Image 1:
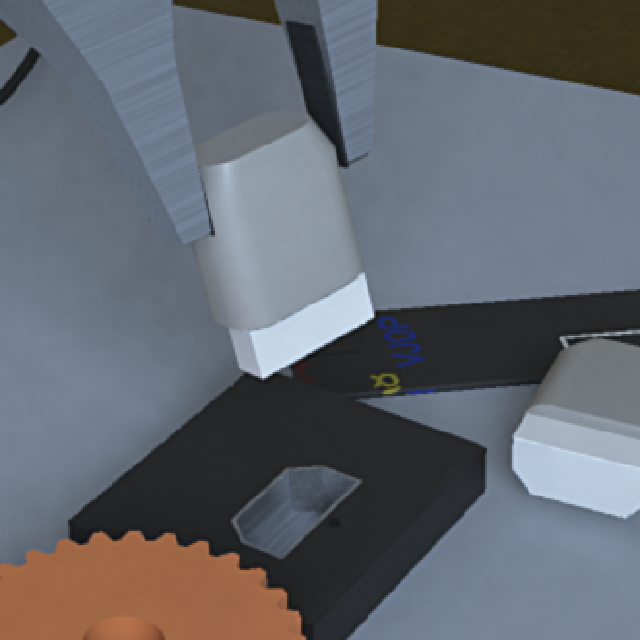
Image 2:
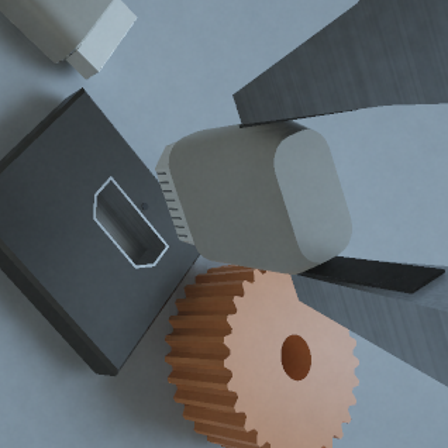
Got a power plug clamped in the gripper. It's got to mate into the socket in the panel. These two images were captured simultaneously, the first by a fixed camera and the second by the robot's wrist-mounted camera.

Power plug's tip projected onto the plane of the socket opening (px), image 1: [301, 487]
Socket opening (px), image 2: [127, 227]
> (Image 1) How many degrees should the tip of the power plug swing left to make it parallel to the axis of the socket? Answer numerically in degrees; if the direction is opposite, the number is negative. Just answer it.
+13
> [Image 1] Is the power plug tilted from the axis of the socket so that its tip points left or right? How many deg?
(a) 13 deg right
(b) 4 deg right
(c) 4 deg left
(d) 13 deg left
a
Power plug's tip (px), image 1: [299, 340]
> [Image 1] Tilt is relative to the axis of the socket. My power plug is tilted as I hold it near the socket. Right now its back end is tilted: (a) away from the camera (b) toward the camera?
a
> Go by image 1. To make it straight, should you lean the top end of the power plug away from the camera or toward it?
toward
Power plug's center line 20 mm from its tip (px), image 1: [271, 231]
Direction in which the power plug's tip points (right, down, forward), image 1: [0.25, 0.94, 0.24]
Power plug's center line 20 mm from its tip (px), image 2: [246, 195]
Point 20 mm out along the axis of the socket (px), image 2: [177, 215]
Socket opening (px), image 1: [291, 506]
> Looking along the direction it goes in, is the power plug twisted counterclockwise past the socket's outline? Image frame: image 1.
No.
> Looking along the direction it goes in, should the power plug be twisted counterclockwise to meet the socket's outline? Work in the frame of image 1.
Yes.
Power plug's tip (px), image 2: [186, 195]
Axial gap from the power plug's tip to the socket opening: 29 mm
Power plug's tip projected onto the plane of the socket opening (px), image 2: [112, 215]
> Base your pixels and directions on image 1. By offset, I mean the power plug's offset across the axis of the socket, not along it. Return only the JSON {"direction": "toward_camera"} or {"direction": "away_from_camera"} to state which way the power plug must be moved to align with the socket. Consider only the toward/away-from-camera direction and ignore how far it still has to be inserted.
{"direction": "toward_camera"}
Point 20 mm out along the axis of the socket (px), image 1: [289, 404]
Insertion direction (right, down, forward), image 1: [0.05, 0.94, 0.35]
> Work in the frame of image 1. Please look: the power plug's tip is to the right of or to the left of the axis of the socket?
Right
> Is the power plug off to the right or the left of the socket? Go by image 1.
It's off to the right.
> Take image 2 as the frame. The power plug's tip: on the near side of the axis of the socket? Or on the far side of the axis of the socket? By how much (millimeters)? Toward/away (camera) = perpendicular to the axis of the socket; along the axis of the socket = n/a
4 mm to the near side
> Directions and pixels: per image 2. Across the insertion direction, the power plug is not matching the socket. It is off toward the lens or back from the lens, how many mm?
Toward the lens, 4 mm.
